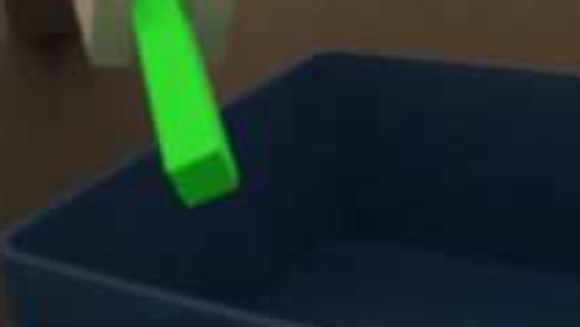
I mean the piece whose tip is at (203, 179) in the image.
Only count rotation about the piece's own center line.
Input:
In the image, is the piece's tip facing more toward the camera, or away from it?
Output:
Toward
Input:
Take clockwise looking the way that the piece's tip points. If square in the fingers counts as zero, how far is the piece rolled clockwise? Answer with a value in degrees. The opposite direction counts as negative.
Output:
29
